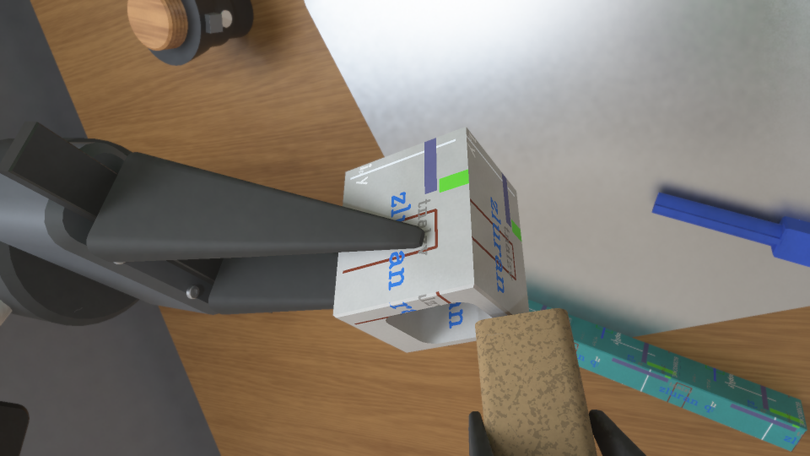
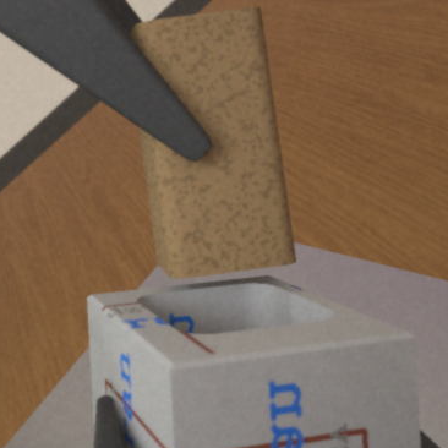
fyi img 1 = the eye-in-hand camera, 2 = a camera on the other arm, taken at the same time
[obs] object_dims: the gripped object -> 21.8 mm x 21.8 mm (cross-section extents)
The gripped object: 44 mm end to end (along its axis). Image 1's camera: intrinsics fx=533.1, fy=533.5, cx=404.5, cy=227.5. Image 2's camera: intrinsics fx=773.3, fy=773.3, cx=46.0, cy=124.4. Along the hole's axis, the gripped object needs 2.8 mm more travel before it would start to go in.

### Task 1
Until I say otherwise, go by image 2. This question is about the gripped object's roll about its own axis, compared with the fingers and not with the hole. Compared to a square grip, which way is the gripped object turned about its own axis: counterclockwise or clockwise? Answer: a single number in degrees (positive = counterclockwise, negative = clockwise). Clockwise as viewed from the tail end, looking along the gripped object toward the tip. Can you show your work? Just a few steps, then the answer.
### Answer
Across its tip, its midline runs from [162, 269] to [282, 254]
Square in the fingers, that would run from [163, 266] to [284, 257]
So it's rolled about 19° counterclockwise
Final answer: 19
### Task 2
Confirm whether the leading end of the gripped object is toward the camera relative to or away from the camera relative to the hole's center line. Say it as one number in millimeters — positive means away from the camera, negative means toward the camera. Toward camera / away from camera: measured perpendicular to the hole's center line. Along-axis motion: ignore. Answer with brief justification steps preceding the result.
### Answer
Image 2: tip at [222, 262], hole at [230, 306]
Image 1: tip at [525, 332], hole at [445, 324]
Let g be the gap along the axis, d the offset away from image 2's camera, and s the offset to the right in image 2
s ≈ -0.9 mm
In image 2 it looks 7.7 mm out along the axis: 0.97 g + 0.26 d = 7.7
In image 1 it looks 19.6 mm across the axis (right is positive): 1.0 d + 0.05 s = 19.6
Solving: g = 2.7 mm, d = 19.6 mm
Final answer: 19.6
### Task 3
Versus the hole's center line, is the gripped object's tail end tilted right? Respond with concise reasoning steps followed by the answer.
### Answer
Tip at [222, 262]
30 mm back along its center line: [199, 98]
If it were straight, that would be at [214, 96]
The difference has a component of 14.4 px left
At about 5.64 px/mm, that's 14.4 / 5.64 = 2.6 mm
Its tail end leans asin(2.6 / 30) = 5° that way, so its tip points right
Final answer: no
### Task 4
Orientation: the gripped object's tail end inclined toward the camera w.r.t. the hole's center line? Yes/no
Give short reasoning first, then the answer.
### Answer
If it were straight, the gripped object would be seen about 78° from end-on
It's seen about 80° from end-on
Its tail end leans 80 - 78 = 2° away from the camera, so its tip points toward the camera
Final answer: no
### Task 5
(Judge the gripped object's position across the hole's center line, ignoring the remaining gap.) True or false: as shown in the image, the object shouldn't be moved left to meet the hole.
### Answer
True
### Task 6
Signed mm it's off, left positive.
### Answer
0.9 mm
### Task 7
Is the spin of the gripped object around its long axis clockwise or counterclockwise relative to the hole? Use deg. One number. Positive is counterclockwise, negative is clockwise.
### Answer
-13
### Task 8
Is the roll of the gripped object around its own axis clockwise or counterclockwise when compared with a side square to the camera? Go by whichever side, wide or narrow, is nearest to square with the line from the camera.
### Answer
counterclockwise
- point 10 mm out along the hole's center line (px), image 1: [446, 363]
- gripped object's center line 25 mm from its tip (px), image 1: [541, 437]
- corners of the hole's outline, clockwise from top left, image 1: [378, 318], [468, 299], [510, 331], [427, 345]
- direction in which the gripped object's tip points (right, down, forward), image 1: [-0.01, -0.82, 0.58]
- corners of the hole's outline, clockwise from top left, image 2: [129, 296], [264, 281], [348, 317], [186, 337]
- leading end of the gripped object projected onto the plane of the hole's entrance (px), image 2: [223, 277]
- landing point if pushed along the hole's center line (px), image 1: [524, 321]
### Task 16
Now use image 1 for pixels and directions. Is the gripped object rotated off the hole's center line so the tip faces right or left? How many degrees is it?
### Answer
left, 2°
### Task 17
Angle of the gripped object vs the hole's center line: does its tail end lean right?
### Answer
yes
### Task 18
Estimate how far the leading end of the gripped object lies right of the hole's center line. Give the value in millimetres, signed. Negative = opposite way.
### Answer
19.7
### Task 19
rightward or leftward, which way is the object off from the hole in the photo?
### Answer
rightward
